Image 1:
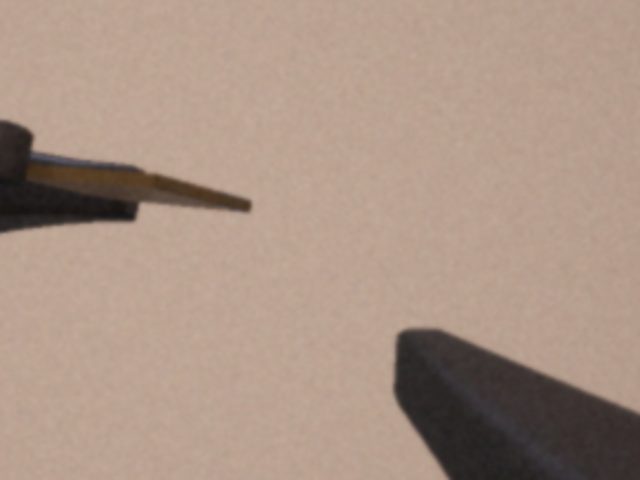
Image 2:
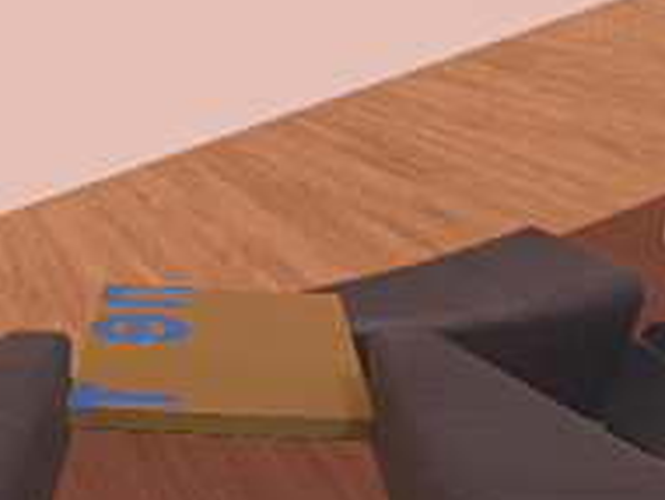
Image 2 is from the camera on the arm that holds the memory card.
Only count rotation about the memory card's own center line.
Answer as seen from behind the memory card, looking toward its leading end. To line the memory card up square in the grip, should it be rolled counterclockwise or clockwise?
counterclockwise
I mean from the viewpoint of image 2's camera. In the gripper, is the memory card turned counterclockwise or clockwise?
clockwise
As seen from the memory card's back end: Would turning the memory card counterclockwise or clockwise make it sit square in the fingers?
counterclockwise
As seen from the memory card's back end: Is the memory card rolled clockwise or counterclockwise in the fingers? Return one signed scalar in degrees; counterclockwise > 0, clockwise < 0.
-3
